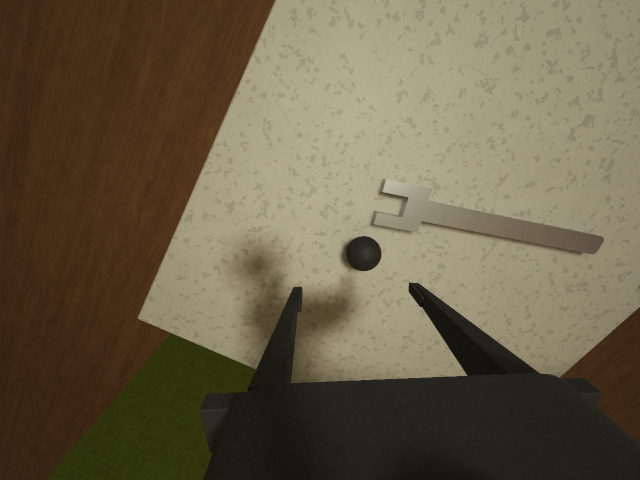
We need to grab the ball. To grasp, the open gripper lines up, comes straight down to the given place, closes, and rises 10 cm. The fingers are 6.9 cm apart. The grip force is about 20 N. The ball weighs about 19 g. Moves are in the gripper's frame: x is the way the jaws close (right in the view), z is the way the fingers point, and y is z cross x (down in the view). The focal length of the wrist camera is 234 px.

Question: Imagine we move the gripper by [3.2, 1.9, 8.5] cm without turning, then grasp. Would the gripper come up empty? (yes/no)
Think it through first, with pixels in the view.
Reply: Open fingertips: [338, 263] and [405, 261]
Their height above the table: 4.4 cm
Way in: clear.
Between the pads: nothing. They close 0.5 cm short of it.
Answer: yes

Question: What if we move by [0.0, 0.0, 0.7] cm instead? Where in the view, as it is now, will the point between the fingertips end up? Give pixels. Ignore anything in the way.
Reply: [354, 283]

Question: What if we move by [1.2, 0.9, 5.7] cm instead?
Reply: [357, 265]

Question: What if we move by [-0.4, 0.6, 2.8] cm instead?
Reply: [344, 277]

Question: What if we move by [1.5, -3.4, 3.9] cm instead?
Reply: [367, 222]

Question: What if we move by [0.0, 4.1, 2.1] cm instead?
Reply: [350, 321]

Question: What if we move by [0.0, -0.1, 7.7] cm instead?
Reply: [342, 247]

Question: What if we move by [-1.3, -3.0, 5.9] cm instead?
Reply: [329, 223]

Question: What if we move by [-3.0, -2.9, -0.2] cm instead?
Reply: [307, 249]
